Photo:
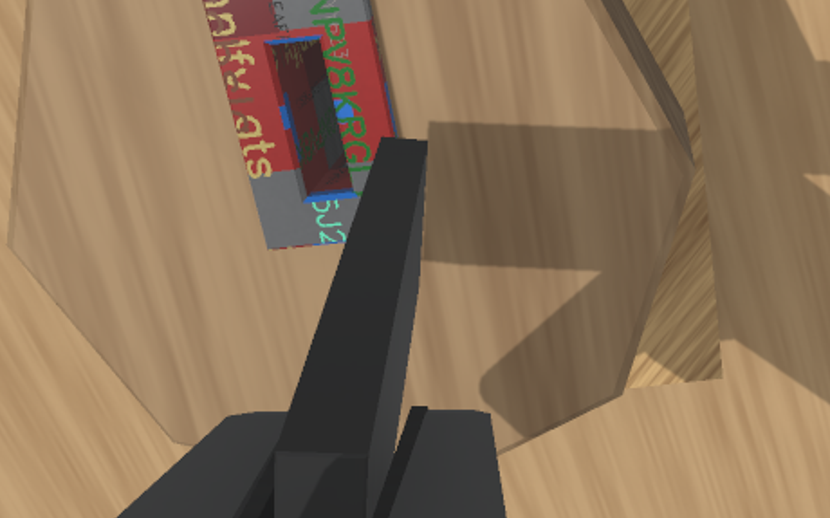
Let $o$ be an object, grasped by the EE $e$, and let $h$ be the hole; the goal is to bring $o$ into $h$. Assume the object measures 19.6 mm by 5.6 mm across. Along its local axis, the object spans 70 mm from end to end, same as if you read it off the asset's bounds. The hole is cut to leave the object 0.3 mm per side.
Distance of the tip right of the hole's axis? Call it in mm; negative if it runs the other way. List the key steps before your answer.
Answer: Tip at (401, 213), hole at (312, 121)
Gap along the axis ≈ 5.8 mm
Pushed straight in, it lands at (409, 197)
Its miss has a component of 89.6 px right
Scale that way ≈ 7.83 px/mm
Offset = 89.6 / 7.83 = 11.4 mm
Answer: 11.4
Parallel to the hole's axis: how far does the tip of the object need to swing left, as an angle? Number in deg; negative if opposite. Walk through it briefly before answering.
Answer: Tip at (401, 213)
50 mm back along its center line: (353, 424)
If it were straight, that would be at (282, 432)
The difference has a component of 70.9 px right
At about 12.35 px/mm, that's 70.9 / 12.35 = 5.7 mm
Its rear end leans asin(5.7 / 50) = 7° that way, so its tip points left
Answer: -7
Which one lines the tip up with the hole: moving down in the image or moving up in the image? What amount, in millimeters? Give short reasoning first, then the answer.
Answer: Tip at (401, 213), hole at (312, 121)
Gap along the axis ≈ 5.8 mm
Pushed straight in, it lands at (409, 197)
Its miss has a component of 76.6 px down in the image
Scale that way ≈ 7.45 px/mm
Offset = 76.6 / 7.45 = 10.3 mm
Answer: 10.3 mm up
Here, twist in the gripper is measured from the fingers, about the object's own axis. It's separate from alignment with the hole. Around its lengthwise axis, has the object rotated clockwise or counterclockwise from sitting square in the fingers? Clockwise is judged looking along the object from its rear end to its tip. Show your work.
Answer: Across its tip, its midline runs from (378, 211) to (423, 214)
Square in the fingers, that would run from (378, 214) to (423, 212)
So it's rolled about 7° clockwise
Answer: clockwise
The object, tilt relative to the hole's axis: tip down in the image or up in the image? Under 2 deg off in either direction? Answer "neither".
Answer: neither
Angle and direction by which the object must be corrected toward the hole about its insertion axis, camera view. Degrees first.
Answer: 14° counterclockwise
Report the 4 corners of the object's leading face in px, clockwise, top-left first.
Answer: (381, 135), (428, 139), (419, 285), (374, 283)
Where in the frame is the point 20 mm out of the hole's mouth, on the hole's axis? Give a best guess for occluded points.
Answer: (262, 172)
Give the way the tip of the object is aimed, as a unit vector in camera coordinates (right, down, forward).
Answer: [-0.14, -0.36, 0.92]
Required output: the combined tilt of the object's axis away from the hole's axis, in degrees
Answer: 7
